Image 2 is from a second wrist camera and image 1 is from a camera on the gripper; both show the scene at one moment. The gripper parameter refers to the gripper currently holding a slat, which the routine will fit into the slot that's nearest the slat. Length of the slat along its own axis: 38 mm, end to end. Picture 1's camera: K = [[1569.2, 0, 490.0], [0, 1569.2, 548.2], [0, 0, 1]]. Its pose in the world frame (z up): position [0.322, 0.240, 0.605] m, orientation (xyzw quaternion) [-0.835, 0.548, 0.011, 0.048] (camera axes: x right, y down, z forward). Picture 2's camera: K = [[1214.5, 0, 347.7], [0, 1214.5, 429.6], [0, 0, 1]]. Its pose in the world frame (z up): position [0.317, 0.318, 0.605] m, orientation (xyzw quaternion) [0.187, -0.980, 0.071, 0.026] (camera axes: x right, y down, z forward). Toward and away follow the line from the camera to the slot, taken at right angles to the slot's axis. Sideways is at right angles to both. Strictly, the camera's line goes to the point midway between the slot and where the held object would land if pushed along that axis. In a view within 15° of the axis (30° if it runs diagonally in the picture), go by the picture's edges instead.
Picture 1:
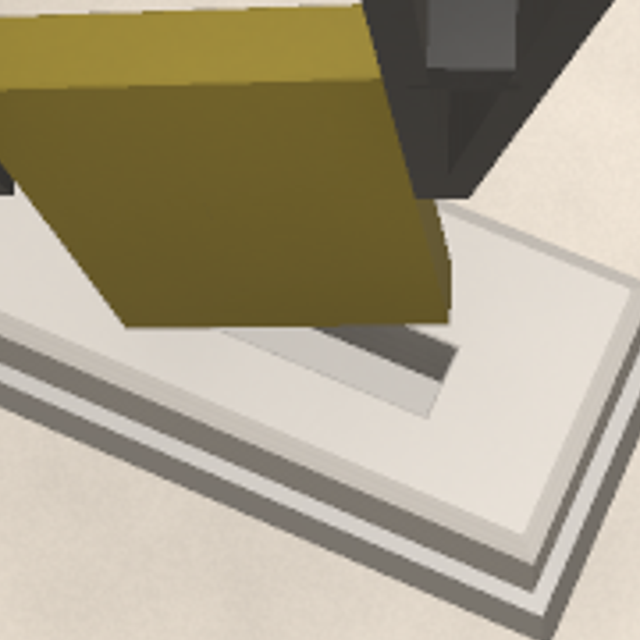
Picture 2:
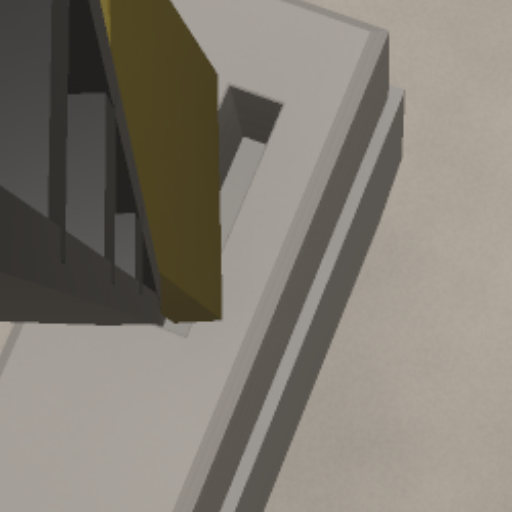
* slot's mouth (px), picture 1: (288, 317)
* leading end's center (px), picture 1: (289, 298)
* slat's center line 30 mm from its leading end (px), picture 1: (198, 114)
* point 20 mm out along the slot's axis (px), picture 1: (249, 236)
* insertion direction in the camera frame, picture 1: [0.03, 0.17, 0.99]
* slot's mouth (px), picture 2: (207, 207)
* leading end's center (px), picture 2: (196, 198)
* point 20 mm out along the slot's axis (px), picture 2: (180, 139)
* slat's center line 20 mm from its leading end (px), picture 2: (143, 141)
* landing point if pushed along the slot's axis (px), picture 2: (199, 205)
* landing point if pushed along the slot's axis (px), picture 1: (292, 306)

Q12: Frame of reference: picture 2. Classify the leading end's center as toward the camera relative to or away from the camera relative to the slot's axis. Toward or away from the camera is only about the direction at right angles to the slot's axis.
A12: away

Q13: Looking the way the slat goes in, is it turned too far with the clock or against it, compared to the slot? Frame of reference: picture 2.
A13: Against it

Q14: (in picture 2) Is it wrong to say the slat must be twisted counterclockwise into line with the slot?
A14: Yes

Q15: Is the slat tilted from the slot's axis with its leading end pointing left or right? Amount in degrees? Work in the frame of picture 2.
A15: right, 8°

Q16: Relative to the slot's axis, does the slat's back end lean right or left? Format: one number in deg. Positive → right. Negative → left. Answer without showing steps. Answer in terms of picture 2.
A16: -8

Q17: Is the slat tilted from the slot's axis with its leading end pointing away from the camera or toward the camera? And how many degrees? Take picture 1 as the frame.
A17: toward, 8°

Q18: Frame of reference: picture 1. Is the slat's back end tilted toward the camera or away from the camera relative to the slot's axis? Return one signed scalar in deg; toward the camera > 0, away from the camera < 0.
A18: -8
